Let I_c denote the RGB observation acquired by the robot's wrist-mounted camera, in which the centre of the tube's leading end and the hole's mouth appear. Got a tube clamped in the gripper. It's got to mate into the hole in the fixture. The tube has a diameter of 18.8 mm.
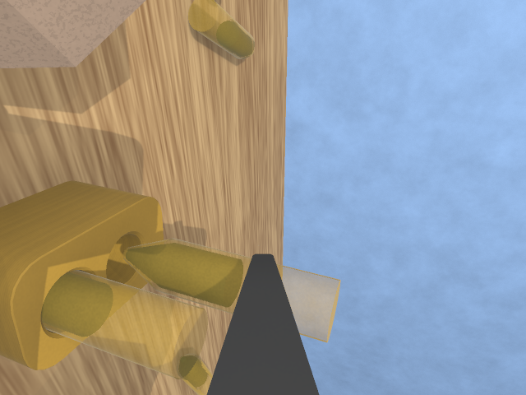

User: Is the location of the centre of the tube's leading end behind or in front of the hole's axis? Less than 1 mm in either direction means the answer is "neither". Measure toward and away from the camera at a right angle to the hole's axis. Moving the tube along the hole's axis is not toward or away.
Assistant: in front

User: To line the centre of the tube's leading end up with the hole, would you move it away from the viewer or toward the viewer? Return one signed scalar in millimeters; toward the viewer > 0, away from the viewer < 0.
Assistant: -1.7

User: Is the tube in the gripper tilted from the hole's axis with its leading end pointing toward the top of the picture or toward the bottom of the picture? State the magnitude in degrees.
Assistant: 0°

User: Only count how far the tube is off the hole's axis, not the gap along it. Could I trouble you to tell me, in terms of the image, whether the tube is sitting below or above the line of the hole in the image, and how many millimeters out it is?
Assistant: Above, 2.2 mm

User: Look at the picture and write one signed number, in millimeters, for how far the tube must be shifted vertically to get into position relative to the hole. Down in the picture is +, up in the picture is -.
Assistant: +2.2 mm

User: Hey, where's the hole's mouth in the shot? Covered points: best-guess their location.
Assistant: (127, 260)

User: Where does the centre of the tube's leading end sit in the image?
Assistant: (127, 253)

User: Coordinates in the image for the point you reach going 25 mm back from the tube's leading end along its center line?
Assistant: (187, 270)

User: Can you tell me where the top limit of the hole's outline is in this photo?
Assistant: (136, 235)

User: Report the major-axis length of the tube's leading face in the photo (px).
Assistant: 13

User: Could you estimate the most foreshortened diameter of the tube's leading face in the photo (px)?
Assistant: 8

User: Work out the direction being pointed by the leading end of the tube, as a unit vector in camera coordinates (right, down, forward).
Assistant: [-0.94, -0.18, 0.30]

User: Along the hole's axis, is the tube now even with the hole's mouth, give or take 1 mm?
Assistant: yes

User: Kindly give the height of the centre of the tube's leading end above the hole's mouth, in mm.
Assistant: 0.2

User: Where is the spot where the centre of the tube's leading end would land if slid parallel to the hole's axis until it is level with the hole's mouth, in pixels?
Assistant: (127, 253)

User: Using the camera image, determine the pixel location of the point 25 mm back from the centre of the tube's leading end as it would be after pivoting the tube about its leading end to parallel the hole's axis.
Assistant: (187, 270)
